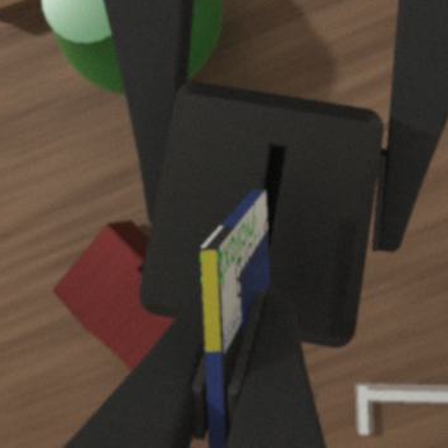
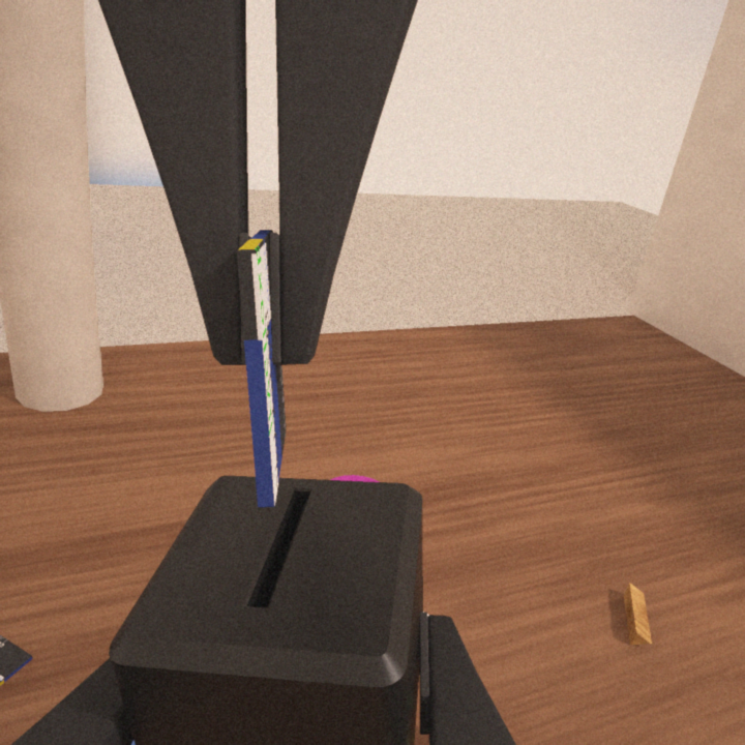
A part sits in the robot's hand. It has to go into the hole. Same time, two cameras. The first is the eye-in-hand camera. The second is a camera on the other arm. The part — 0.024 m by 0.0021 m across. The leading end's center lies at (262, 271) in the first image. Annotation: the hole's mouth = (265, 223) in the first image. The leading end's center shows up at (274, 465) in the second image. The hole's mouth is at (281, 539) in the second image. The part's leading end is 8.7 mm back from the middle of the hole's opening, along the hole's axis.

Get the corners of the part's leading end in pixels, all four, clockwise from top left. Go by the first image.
(252, 189), (265, 189), (274, 354), (259, 354)

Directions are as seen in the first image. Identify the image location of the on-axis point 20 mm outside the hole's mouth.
(244, 242)

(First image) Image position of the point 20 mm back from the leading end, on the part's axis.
(236, 321)

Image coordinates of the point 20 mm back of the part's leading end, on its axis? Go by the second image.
(264, 329)

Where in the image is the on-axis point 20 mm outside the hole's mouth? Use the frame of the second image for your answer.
(266, 414)

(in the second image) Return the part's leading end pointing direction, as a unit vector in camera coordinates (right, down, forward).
[0.02, 0.95, 0.31]

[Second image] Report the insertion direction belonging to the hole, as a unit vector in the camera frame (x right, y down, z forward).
[0.03, 0.91, 0.42]

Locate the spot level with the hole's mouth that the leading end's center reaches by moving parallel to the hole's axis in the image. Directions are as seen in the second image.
(279, 514)

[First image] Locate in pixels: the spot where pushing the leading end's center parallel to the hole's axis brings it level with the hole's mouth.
(270, 261)

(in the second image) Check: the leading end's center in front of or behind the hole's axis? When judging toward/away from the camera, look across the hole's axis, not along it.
Behind

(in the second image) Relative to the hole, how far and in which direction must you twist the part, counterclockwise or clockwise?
Twist it 12° clockwise.

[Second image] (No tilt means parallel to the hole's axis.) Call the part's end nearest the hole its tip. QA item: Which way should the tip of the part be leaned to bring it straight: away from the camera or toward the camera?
The tip should be leaned 6° away from the camera.

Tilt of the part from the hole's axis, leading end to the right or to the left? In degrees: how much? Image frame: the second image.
2 deg left

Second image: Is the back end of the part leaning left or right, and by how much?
Right, 2°

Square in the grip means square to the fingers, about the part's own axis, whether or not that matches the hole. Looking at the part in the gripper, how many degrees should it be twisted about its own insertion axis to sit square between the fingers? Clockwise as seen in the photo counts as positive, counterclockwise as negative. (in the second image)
5°

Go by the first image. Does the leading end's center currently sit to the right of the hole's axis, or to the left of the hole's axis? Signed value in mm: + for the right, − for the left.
+0.9
